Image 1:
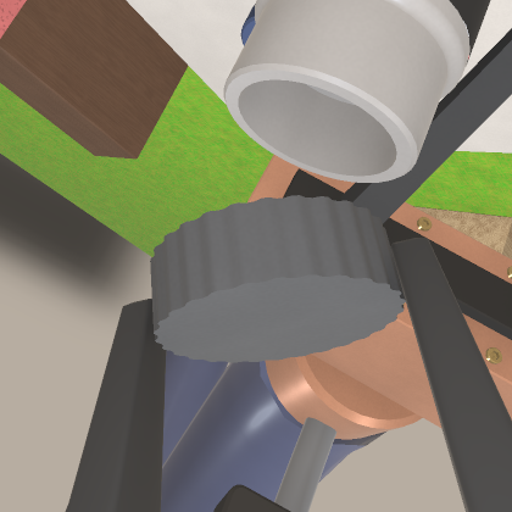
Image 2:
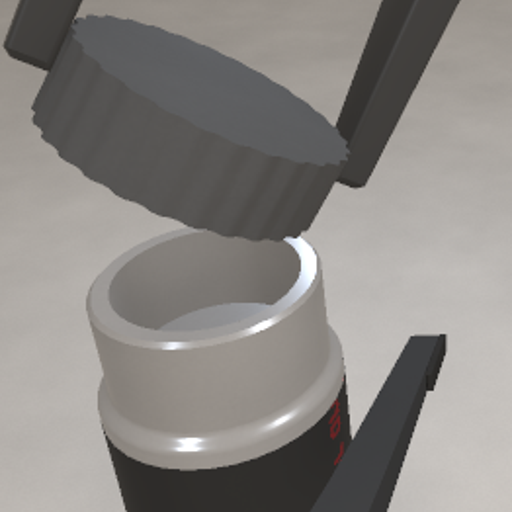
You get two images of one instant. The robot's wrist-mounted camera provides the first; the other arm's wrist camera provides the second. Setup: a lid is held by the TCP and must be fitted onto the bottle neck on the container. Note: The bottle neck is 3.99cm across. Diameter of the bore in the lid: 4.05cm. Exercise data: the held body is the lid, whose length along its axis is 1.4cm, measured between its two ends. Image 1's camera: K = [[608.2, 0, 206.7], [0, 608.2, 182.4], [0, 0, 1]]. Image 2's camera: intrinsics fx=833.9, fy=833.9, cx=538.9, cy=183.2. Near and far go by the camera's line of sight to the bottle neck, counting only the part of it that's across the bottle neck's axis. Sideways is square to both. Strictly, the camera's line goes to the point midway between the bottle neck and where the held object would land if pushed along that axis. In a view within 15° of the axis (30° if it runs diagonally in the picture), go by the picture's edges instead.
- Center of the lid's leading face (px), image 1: (267,255)
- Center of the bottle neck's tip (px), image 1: (314,131)
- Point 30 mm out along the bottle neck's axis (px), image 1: (252,268)
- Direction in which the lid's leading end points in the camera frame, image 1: [-0.09, -0.84, 0.53]
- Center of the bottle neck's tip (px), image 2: (208,275)
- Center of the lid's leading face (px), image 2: (183,162)
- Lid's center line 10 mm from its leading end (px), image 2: (211,109)
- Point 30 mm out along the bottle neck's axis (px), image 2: (180,122)
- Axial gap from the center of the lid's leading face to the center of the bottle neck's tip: 25.4 mm
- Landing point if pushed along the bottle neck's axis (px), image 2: (207,292)
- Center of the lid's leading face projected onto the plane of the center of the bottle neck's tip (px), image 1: (316,145)

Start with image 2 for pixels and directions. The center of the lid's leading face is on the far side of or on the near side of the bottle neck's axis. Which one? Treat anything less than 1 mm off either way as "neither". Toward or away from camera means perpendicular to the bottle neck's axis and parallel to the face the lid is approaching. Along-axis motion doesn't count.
Near side

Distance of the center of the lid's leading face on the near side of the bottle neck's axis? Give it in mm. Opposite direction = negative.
+5.5

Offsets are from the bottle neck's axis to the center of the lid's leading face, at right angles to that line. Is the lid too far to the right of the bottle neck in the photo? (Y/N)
N

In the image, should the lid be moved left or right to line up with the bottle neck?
Right

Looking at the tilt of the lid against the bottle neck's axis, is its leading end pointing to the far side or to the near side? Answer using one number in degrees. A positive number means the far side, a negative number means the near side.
0

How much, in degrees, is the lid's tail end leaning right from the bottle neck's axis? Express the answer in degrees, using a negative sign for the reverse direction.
+33

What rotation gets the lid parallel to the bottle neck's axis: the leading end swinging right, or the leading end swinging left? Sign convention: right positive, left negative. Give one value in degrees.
+33

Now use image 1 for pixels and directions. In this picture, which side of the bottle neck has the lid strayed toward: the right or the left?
It has strayed toward the right.

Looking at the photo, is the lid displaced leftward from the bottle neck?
No
